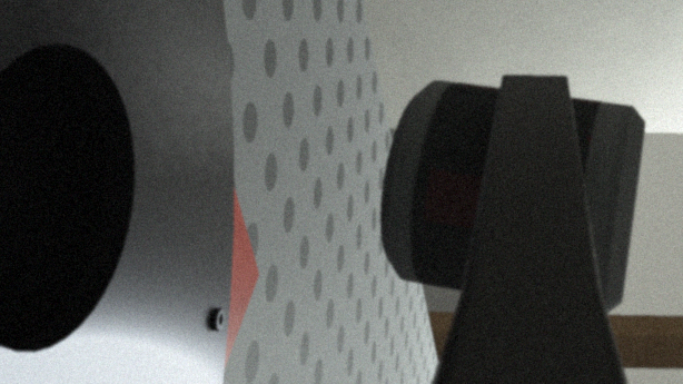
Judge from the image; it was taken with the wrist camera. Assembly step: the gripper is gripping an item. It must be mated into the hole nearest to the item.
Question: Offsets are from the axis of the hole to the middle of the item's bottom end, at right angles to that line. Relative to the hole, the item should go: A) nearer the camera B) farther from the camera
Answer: A
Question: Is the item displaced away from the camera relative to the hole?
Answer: Yes
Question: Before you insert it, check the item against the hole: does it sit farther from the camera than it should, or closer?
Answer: Farther
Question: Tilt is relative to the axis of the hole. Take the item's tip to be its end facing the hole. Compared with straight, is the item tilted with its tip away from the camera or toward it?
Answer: It's tilted with its tip away from the camera.
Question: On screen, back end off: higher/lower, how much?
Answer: Lower, 8°
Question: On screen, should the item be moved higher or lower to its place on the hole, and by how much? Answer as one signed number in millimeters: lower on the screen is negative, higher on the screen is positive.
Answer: -3 mm
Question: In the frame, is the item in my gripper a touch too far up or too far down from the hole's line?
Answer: up
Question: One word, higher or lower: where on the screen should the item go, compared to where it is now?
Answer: lower
